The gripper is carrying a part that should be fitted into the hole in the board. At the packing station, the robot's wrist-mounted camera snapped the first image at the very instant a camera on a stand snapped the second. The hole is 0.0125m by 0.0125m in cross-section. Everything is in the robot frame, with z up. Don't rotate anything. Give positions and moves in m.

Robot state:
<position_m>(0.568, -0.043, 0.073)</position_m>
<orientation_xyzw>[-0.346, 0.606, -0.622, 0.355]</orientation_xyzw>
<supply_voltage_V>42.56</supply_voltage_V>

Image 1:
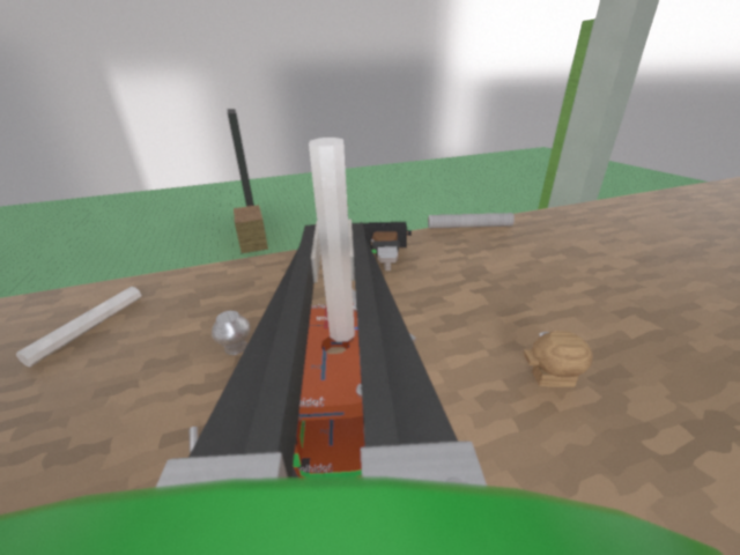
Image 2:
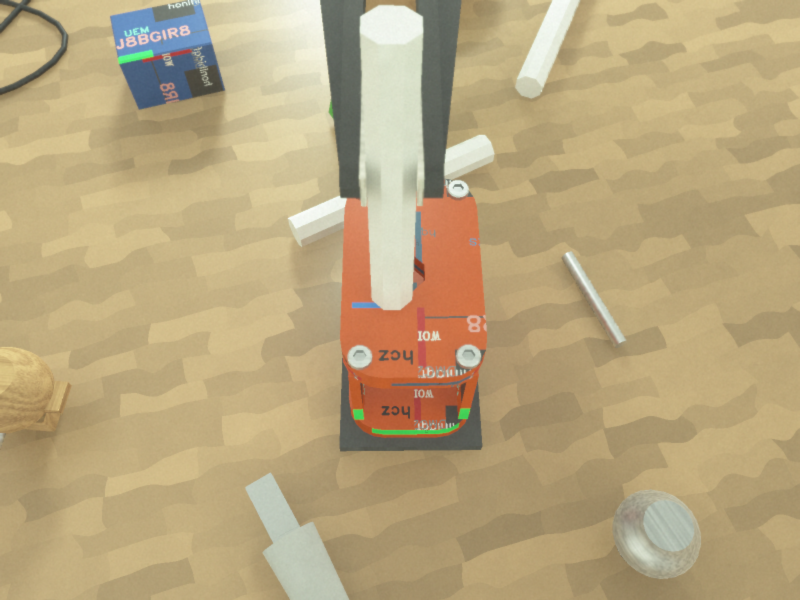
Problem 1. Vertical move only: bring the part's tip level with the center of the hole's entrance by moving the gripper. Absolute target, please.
(0.568, -0.043, 0.072)
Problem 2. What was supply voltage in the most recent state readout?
42.56 V
